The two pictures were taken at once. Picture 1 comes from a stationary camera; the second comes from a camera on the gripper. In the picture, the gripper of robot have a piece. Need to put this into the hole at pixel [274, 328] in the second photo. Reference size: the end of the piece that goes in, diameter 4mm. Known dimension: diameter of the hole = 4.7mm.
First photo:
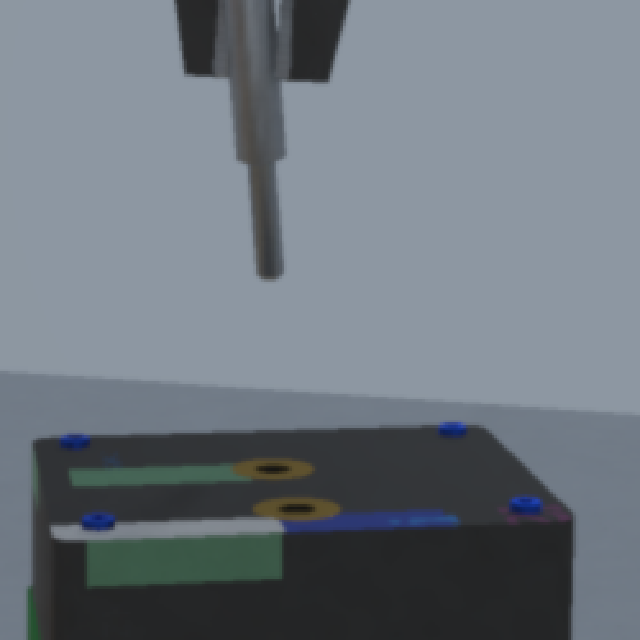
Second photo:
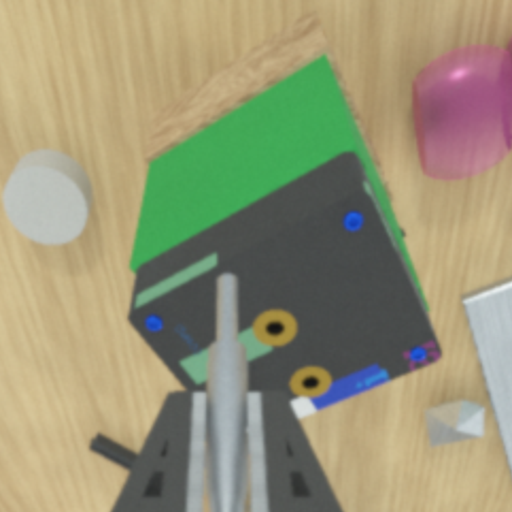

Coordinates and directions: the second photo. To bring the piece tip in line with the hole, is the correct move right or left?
right
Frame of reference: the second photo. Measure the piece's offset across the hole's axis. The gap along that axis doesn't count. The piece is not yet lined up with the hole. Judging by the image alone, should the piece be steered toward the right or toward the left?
Toward the right
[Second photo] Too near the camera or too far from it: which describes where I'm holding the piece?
Too near the camera.
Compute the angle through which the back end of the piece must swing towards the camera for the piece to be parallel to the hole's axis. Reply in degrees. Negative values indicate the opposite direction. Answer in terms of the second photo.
13
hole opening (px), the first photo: (272, 469)
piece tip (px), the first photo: (270, 277)
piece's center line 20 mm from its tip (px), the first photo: (260, 142)
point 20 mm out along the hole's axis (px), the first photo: (275, 317)
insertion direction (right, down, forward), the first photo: [-0.02, 0.99, 0.10]
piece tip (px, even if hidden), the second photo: (227, 279)
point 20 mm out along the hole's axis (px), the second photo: (279, 382)
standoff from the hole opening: 20 mm
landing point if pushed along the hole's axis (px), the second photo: (227, 227)
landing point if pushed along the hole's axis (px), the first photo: (268, 419)
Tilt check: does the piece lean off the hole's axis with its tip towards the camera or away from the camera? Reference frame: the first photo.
away
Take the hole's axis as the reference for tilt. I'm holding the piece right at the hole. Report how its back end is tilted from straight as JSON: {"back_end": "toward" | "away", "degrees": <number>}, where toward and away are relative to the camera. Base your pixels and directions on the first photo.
{"back_end": "toward", "degrees": 12}
